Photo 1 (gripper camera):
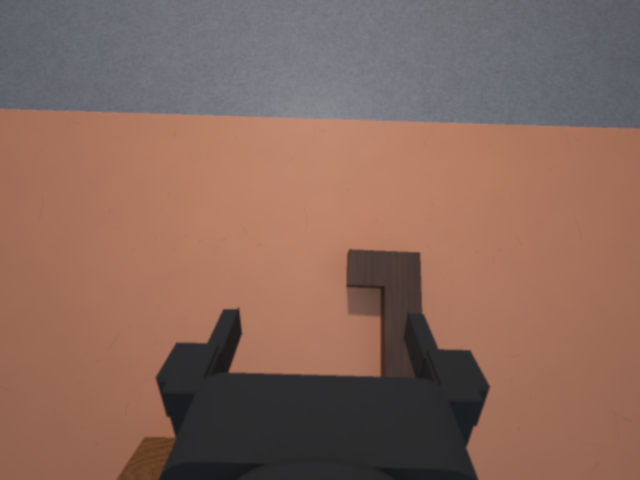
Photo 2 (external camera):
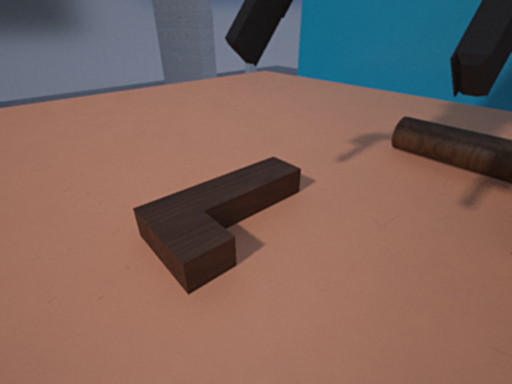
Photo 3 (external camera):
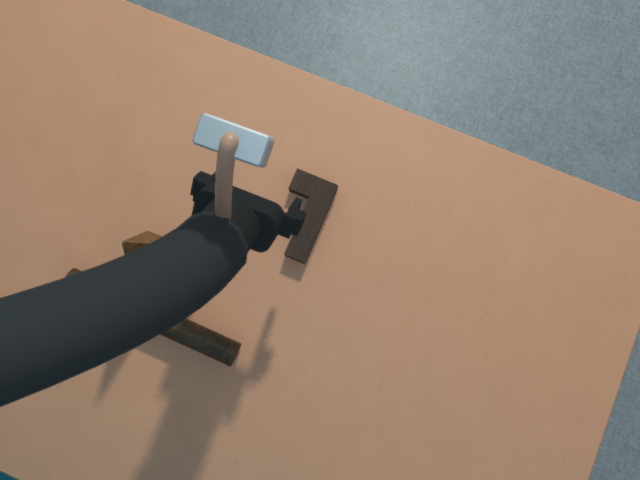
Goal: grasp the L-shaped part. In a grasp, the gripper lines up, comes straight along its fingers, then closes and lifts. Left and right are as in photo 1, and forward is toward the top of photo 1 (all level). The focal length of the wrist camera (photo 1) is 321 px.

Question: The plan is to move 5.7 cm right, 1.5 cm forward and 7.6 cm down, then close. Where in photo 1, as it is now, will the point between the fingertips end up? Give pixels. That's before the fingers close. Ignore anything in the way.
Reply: (403, 300)

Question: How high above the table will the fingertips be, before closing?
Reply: 1.1 cm

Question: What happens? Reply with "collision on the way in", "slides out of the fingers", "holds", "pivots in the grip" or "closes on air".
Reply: holds
